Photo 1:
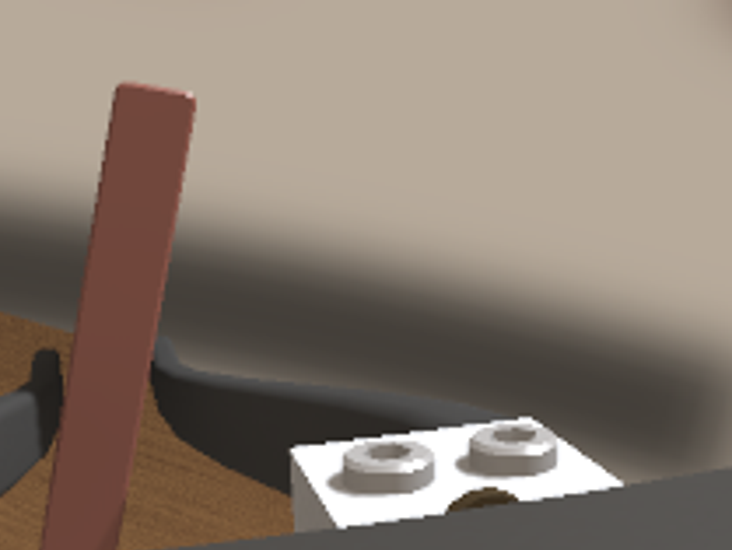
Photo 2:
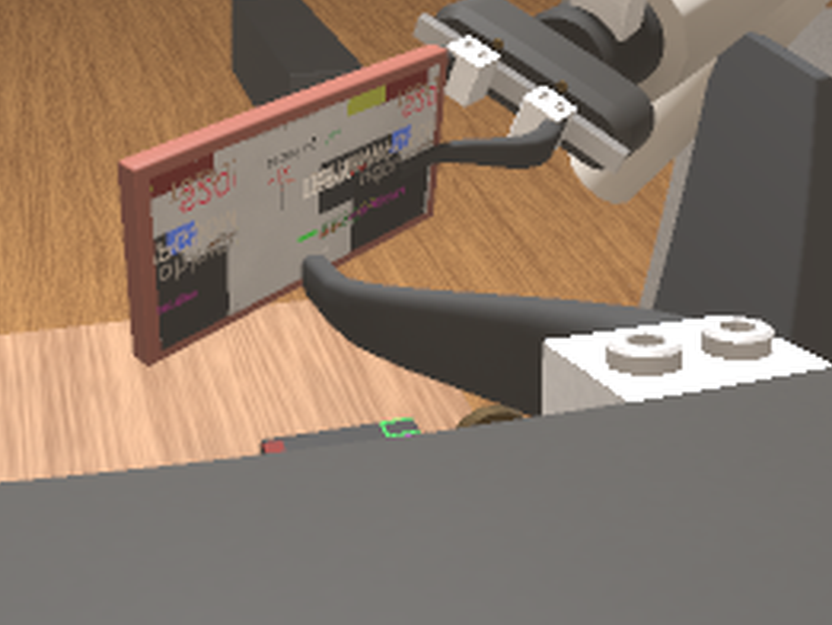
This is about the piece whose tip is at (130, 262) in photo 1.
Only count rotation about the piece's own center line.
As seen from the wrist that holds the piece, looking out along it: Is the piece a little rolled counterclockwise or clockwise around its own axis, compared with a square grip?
Clockwise

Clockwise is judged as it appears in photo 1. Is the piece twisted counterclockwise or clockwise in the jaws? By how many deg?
Clockwise, 16 deg

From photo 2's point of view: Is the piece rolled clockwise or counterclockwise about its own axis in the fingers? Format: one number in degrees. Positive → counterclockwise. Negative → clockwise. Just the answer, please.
16
